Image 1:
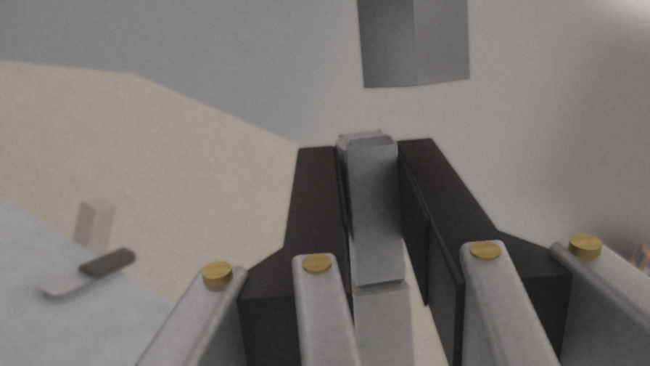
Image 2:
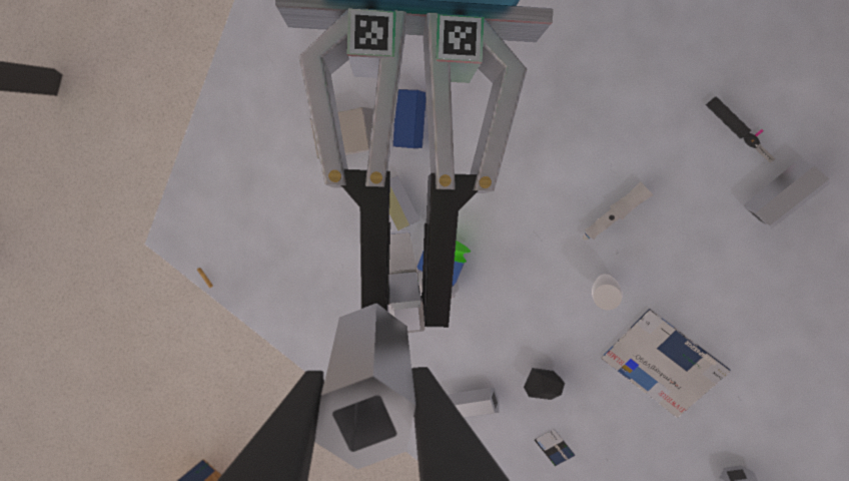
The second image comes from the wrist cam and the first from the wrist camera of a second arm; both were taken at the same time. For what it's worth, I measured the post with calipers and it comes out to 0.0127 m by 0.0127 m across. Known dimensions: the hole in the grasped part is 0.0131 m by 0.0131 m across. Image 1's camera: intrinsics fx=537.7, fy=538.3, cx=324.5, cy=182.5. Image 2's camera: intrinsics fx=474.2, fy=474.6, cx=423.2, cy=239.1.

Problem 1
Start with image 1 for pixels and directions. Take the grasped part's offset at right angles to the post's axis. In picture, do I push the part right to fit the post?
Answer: No
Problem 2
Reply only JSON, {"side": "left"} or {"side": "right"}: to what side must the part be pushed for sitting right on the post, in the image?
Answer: {"side": "left"}
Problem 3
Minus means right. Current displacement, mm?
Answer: -12.7 mm
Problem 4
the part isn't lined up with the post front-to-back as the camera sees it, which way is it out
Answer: back, away from the camera
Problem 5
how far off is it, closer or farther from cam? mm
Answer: farther, 4.2 mm
